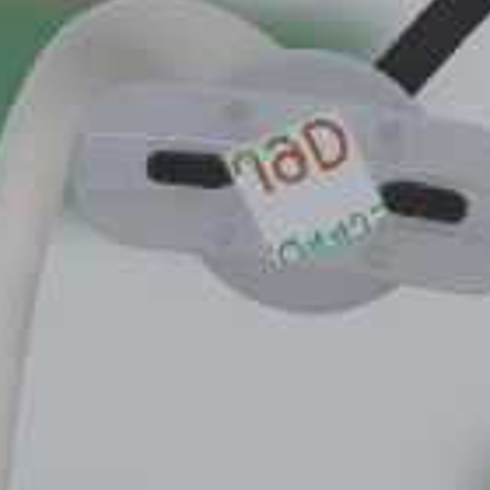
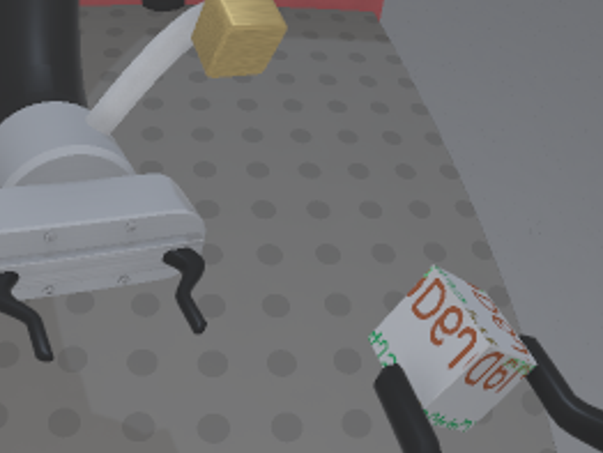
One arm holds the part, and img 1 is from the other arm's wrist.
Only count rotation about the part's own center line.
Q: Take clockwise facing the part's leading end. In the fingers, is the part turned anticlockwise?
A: Yes
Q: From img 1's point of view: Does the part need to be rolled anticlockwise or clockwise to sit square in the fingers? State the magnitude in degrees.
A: Clockwise, 31 degrees
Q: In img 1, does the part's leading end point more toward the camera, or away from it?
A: Toward
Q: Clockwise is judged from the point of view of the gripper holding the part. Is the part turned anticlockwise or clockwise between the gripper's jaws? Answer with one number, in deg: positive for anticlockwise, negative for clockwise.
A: -31
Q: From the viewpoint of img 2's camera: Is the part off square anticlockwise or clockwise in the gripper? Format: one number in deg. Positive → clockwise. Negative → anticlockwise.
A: 31
